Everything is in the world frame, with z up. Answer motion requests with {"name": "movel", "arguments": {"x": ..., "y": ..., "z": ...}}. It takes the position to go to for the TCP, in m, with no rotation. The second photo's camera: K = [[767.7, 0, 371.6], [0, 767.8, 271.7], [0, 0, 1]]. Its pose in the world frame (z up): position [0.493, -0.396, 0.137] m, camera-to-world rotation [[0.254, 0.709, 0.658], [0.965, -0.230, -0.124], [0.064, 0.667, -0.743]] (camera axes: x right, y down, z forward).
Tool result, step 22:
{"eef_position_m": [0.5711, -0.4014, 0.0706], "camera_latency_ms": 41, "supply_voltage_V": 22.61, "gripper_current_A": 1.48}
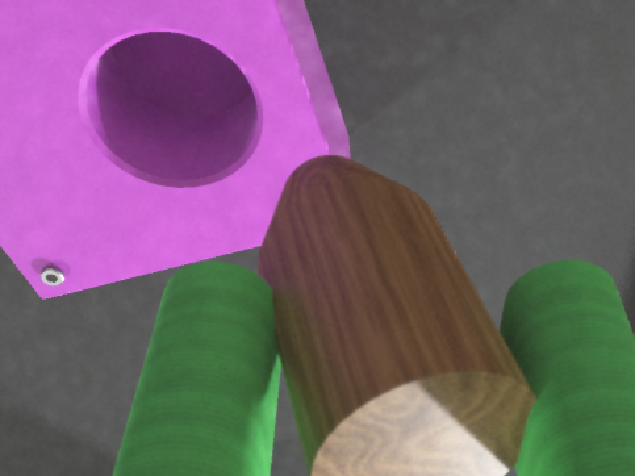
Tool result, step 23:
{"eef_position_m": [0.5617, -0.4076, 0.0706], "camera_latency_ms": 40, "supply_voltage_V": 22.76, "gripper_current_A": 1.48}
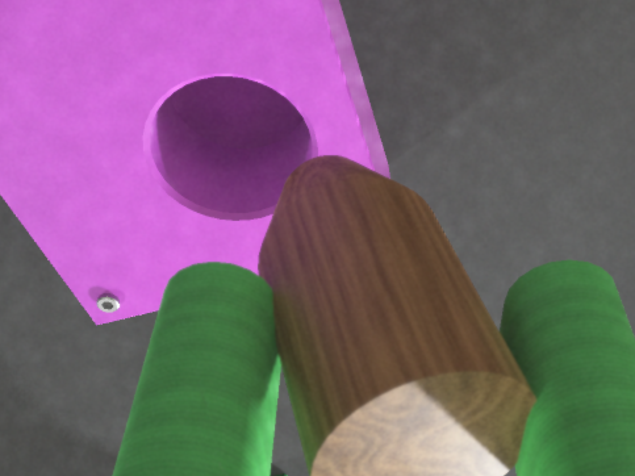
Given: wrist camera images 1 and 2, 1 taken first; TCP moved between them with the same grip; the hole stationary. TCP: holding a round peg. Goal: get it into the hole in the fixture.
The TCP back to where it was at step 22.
{"name": "movel", "arguments": {"x": 0.5711, "y": -0.4014, "z": 0.0706}}
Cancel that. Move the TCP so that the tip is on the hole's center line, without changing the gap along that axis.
{"name": "movel", "arguments": {"x": 0.5608, "y": -0.4230, "z": 0.0706}}
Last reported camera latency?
40 ms
